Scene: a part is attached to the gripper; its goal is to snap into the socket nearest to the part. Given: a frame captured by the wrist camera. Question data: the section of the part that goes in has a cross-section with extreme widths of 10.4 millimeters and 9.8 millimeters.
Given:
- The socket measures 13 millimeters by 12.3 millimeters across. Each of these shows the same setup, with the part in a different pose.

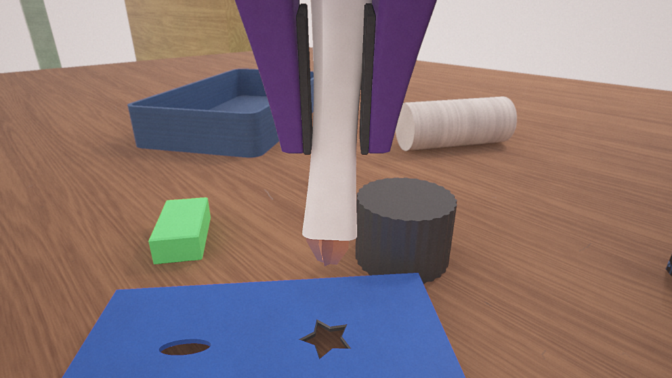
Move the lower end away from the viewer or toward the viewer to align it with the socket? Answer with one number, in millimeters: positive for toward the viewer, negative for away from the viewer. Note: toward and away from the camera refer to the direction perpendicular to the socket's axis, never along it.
-2.3

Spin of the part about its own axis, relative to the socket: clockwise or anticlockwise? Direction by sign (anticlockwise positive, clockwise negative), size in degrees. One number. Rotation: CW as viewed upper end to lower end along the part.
-5.2

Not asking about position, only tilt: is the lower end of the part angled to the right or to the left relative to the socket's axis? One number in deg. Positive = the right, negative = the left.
-3.1

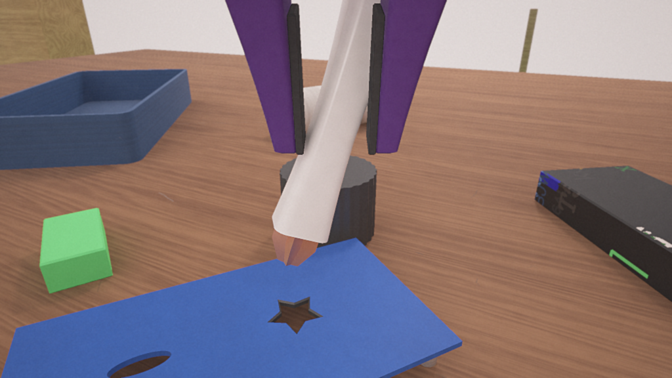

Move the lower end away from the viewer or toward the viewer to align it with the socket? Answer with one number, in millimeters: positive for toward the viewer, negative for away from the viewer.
-5.1

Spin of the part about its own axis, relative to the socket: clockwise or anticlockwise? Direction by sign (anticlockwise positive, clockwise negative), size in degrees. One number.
-14.7

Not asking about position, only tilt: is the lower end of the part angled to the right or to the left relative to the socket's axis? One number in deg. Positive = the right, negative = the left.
-20.0

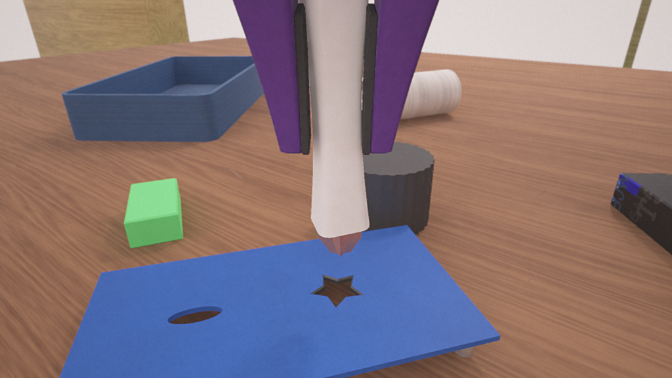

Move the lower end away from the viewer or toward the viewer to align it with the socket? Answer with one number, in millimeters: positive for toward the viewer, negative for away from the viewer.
-4.9

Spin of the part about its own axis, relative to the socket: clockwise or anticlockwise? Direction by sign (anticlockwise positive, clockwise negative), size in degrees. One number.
2.1

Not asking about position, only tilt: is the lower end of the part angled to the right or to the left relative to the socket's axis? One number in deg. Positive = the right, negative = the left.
1.3

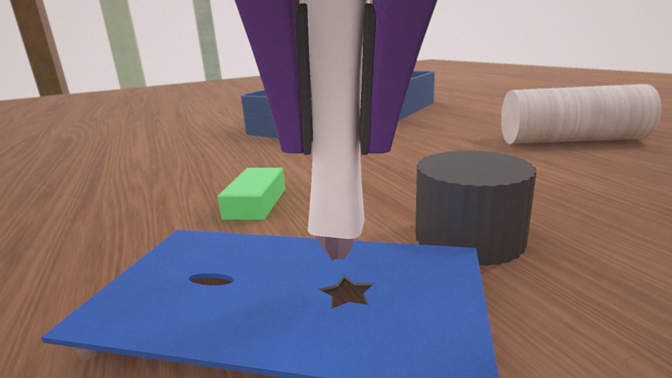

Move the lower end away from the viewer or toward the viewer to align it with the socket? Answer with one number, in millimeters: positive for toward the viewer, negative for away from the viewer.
1.8

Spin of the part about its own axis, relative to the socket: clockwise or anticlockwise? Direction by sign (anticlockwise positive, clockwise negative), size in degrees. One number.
2.0

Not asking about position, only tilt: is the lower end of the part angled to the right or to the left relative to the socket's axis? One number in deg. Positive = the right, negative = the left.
-3.0

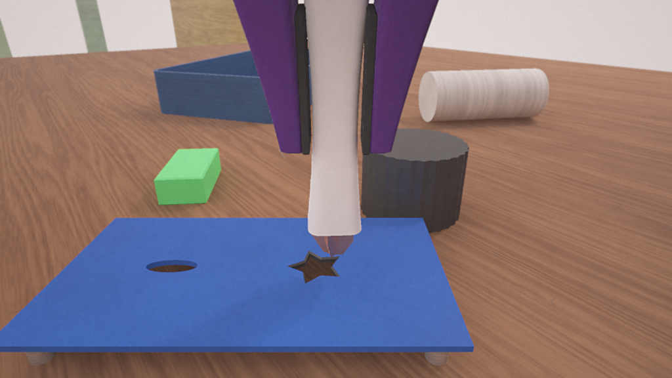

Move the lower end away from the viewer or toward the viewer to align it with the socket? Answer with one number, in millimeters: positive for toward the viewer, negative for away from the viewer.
-2.7

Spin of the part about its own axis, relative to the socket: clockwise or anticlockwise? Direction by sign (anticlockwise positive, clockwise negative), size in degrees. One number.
3.5

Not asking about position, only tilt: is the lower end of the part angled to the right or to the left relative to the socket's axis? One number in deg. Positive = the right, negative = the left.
-0.4
